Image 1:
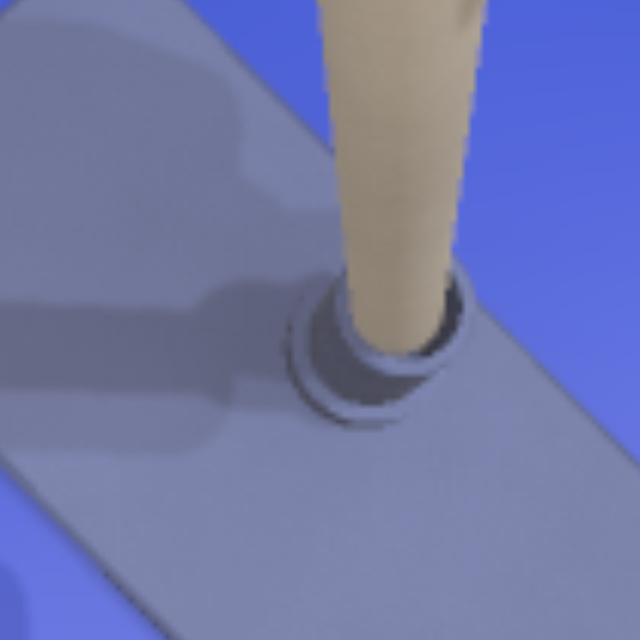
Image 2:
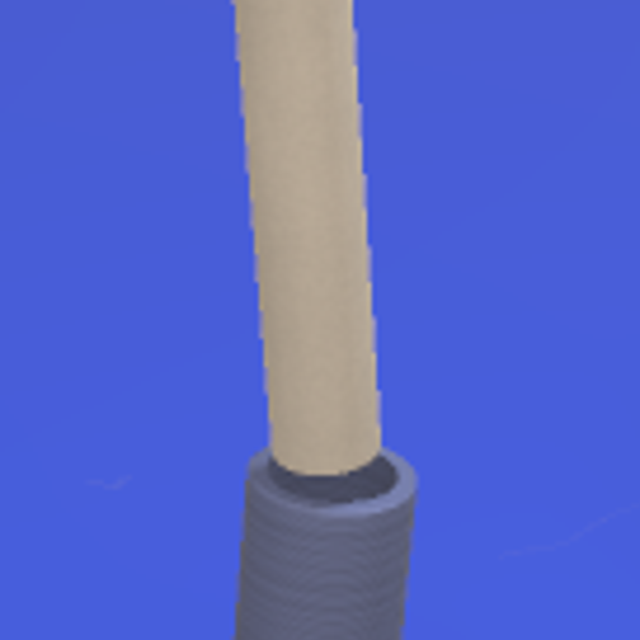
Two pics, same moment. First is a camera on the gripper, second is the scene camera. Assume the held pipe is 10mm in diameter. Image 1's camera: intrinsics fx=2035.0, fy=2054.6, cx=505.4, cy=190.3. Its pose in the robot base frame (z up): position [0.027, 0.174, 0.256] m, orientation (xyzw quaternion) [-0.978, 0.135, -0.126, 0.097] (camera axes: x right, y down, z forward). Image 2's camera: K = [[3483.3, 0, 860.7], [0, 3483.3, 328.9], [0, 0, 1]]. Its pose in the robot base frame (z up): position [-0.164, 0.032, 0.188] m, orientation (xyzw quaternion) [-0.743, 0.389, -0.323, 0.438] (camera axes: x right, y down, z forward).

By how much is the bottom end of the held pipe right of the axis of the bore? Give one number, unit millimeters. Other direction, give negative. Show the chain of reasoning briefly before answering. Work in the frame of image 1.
Tip at (397, 307), bore at (407, 304)
Gap along the axis ≈ 3.6 mm
Pushed straight in, it lands at (391, 313)
Its miss has a component of 15.9 px left
Scale that way ≈ 8.92 px/mm
Offset = 15.9 / 8.92 = 1.8 mm
Final answer: -1.8

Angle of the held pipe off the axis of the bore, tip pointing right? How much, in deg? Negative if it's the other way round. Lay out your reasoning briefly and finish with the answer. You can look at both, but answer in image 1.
Tip at (397, 307)
50 mm back along its center line: (399, 202)
If it were straight, that would be at (496, 207)
The difference has a component of 95.8 px left
At about 11.53 px/mm, that's 95.8 / 11.53 = 8.3 mm
Its back end leans asin(8.3 / 50) = 10° that way, so its tip points right
Final answer: 10

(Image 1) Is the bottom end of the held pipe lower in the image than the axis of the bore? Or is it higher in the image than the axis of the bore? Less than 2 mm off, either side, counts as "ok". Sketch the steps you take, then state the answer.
Tip at (397, 307), bore at (407, 304)
Gap along the axis ≈ 3.6 mm
Pushed straight in, it lands at (391, 313)
Its miss has a component of 9.3 px down in the image
Scale that way ≈ 9.0 px/mm
Offset = 9.3 / 9.0 = 1.0 mm
Final answer: ok

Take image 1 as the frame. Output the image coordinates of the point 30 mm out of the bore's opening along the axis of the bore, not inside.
(461, 251)

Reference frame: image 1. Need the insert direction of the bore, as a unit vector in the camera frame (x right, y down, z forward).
[-0.22, 0.22, 0.95]

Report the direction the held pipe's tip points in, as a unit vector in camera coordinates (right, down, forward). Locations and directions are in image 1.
[-0.05, 0.23, 0.97]

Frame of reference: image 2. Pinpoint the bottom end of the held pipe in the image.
(326, 446)

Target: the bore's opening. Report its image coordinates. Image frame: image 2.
(332, 471)

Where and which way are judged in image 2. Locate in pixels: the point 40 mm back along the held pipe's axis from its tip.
(297, 56)

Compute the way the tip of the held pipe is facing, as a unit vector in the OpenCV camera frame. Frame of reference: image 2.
[-0.01, 0.86, 0.51]

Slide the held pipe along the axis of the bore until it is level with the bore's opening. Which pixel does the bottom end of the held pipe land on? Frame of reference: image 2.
(323, 480)
